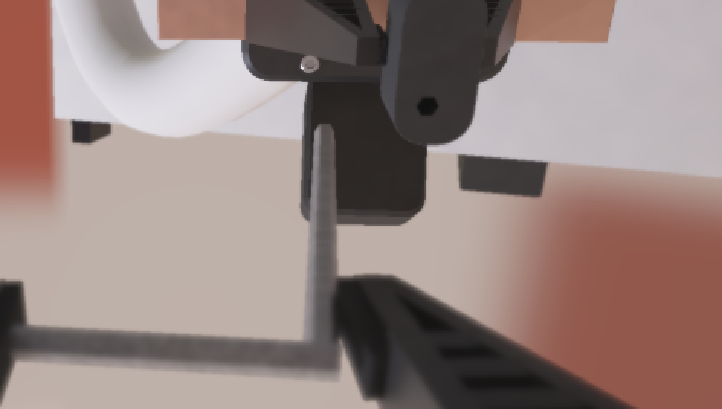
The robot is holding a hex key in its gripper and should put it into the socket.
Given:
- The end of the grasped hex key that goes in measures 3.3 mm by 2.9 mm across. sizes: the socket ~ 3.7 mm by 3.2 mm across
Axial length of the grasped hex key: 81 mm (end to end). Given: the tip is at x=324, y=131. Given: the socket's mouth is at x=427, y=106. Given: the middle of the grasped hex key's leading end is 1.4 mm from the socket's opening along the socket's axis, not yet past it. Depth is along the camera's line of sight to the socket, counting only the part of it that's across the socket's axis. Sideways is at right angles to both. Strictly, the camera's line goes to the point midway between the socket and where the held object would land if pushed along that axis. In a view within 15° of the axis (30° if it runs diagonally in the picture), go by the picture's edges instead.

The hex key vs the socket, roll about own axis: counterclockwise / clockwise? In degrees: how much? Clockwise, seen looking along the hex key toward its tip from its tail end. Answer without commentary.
0.0°
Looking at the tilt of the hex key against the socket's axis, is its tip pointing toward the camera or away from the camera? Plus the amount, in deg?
away, 1.5°
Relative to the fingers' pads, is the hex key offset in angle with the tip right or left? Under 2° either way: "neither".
right
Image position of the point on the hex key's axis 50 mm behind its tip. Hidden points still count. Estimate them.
x=322, y=238
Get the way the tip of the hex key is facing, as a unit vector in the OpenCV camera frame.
[0.14, -0.46, 0.88]
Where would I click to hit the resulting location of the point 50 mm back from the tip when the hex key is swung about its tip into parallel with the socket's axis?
x=345, y=240
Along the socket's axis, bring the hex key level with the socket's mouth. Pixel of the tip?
x=324, y=129
